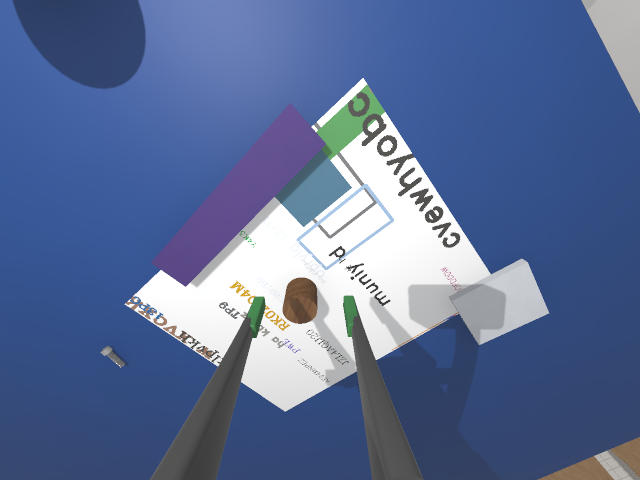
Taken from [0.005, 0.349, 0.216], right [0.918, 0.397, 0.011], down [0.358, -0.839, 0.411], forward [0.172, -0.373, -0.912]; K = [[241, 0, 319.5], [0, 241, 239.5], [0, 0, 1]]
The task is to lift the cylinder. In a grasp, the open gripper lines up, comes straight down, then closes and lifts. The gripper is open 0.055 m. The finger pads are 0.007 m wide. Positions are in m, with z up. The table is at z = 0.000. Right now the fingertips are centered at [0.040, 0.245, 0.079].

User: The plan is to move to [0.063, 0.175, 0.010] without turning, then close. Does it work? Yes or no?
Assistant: No

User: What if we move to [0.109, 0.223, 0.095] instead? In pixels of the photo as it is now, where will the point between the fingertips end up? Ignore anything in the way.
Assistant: [380, 368]

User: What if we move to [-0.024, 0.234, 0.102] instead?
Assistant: [195, 305]

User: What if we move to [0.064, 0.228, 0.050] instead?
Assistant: [324, 302]

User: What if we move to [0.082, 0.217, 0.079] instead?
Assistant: [341, 344]
